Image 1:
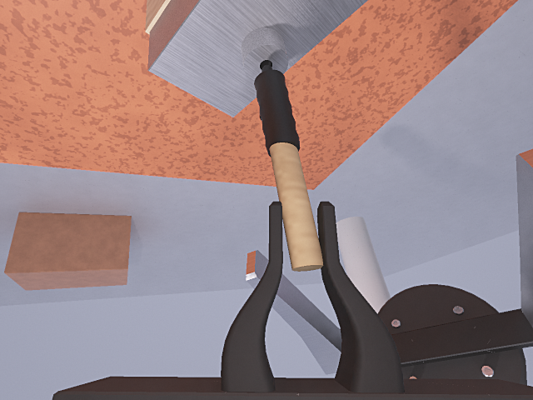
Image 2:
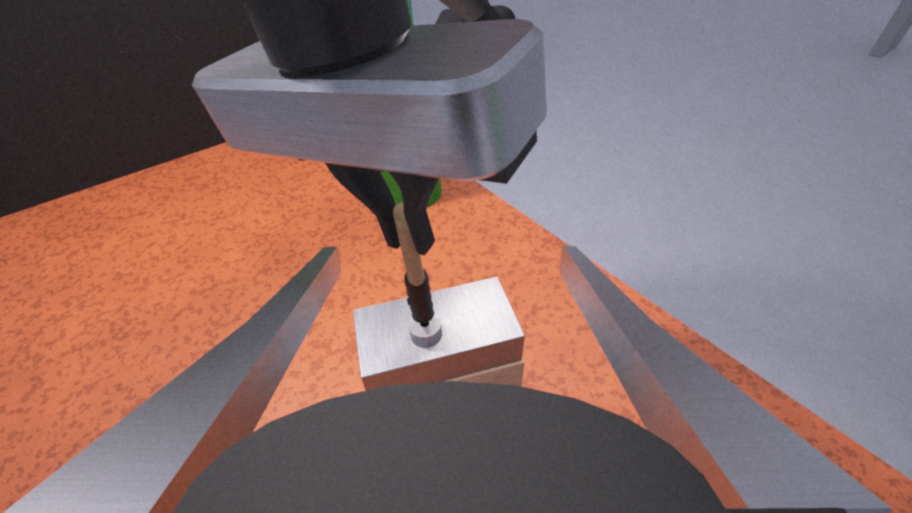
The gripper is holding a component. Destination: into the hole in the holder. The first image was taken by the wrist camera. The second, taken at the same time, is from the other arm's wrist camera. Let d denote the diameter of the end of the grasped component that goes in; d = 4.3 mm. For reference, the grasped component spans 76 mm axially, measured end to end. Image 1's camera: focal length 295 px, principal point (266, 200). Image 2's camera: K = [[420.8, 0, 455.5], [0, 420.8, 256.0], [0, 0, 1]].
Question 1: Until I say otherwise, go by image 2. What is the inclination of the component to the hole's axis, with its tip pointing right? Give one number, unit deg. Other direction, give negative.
1
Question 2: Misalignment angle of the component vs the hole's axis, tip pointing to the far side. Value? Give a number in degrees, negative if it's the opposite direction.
3
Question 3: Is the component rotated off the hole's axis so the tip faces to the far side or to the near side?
far side
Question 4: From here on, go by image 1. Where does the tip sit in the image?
(266, 67)
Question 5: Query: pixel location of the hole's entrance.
(266, 65)
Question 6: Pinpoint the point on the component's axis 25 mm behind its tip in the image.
(277, 120)
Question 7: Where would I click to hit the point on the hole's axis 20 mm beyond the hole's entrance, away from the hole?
(274, 104)
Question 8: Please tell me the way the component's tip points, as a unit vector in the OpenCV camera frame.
[-0.15, -0.91, 0.39]
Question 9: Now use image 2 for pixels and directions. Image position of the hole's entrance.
(424, 323)
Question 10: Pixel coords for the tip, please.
(424, 321)
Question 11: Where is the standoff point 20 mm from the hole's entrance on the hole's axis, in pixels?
(421, 299)
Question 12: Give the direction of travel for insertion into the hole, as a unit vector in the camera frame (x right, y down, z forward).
[0.04, 0.71, 0.70]
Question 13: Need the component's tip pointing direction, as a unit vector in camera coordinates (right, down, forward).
[0.05, 0.67, 0.74]
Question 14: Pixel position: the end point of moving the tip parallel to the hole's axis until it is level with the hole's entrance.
(424, 323)
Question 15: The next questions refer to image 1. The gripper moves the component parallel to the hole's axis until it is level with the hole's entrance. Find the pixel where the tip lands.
(266, 65)
